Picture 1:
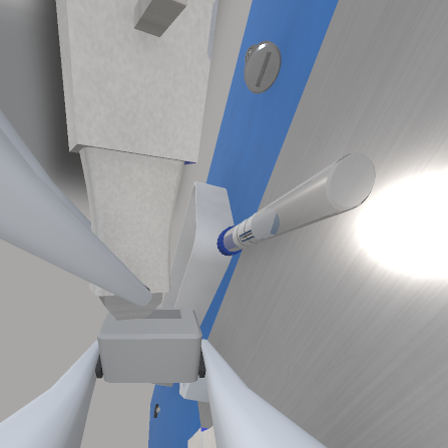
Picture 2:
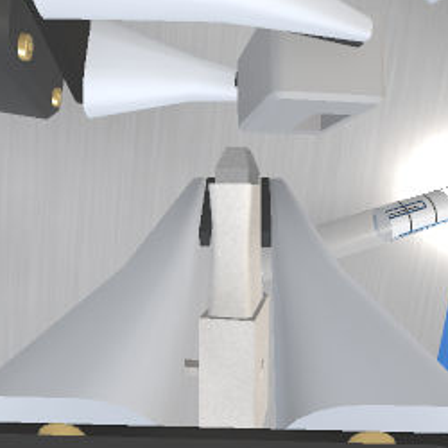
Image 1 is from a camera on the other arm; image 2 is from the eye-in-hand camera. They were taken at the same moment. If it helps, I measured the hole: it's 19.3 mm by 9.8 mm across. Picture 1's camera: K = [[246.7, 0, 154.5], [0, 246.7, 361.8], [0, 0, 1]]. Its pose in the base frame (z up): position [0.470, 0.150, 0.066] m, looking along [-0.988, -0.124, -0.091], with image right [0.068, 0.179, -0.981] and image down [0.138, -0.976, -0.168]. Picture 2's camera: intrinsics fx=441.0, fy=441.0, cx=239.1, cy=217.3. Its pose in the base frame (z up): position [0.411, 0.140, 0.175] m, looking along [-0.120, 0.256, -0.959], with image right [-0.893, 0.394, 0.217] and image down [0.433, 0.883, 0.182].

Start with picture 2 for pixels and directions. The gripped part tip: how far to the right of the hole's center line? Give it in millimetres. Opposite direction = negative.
-20.6
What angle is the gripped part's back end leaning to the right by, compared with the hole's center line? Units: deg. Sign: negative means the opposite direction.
-2
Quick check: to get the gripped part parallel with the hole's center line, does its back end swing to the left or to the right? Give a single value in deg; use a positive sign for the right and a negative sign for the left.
+2
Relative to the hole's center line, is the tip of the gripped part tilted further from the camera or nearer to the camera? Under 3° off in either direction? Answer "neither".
Nearer
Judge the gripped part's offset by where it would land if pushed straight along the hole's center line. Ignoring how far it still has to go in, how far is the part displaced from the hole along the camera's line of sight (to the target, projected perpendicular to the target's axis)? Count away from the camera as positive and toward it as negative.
-15.5 mm
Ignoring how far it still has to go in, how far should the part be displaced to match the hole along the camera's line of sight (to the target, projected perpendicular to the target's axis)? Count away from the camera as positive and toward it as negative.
+15.5 mm
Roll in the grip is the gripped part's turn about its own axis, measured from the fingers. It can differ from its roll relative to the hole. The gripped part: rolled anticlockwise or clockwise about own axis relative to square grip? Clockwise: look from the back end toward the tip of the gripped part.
Anticlockwise
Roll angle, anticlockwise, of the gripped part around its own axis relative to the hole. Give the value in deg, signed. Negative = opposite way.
+24
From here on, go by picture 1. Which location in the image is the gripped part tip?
[130, 316]
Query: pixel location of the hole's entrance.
[157, 314]
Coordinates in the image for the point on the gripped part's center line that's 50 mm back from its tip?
[134, 84]
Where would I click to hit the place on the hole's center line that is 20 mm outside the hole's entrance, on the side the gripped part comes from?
[157, 263]
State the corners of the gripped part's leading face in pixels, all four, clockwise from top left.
[113, 315], [142, 312], [146, 317], [117, 320]
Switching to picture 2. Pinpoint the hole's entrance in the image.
[318, 123]
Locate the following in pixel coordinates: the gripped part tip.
[238, 148]
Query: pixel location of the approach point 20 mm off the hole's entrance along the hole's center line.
[319, 195]
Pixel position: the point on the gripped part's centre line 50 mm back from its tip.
[237, 349]
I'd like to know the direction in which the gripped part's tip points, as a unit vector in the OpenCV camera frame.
[0.01, -1.00, -0.06]
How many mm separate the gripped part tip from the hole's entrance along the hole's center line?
9.1 mm
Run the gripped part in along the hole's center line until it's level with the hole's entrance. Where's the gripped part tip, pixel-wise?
[238, 111]
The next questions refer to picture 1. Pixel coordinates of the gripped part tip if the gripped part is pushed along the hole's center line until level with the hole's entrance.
[132, 342]
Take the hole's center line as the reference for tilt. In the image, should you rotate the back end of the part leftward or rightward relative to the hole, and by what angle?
Leftward, 5°
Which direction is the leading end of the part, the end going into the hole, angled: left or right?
left
